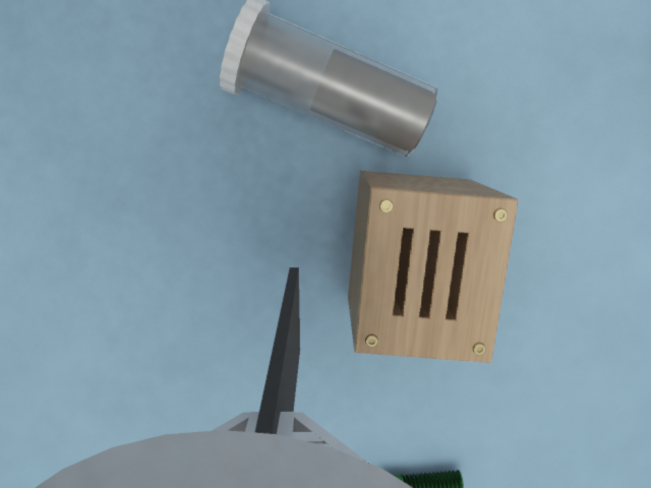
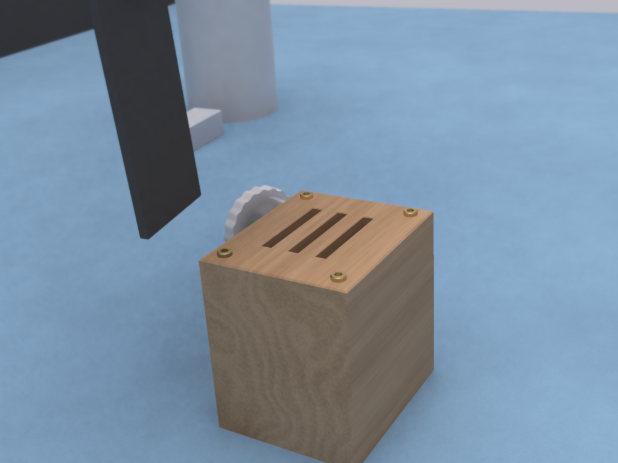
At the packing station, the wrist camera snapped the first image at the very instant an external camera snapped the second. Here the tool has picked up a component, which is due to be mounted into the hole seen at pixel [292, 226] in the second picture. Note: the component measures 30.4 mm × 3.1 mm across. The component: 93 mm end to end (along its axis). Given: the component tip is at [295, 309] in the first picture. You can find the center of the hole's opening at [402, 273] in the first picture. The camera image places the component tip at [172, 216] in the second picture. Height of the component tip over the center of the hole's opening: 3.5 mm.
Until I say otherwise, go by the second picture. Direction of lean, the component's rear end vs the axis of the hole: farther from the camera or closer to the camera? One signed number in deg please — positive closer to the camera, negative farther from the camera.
3.8
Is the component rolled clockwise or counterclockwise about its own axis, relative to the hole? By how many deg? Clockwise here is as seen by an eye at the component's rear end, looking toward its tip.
4.6° counterclockwise
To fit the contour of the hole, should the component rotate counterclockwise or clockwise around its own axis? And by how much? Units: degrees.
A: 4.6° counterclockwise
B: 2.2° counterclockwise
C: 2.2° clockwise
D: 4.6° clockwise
D
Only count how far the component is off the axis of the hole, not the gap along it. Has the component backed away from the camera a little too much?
Yes
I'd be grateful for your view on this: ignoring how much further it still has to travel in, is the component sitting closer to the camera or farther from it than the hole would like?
farther
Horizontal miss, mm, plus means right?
-37 mm
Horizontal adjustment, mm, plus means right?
37 mm
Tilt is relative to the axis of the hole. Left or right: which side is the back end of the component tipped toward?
Left
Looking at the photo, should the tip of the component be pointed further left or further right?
It should be pointed further left.
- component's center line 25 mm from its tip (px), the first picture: [289, 346]
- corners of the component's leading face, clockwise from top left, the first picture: [289, 267], [298, 267], [300, 349], [291, 349]
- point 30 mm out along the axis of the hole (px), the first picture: [417, 303]
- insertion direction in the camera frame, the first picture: [0.00, -0.23, 0.97]
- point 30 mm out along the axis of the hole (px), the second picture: [286, 133]
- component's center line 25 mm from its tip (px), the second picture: [157, 142]
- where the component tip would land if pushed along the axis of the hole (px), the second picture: [173, 226]
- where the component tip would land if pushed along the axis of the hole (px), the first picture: [295, 305]
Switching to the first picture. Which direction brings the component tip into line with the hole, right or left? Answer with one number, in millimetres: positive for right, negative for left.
38
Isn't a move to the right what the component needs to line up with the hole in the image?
Yes
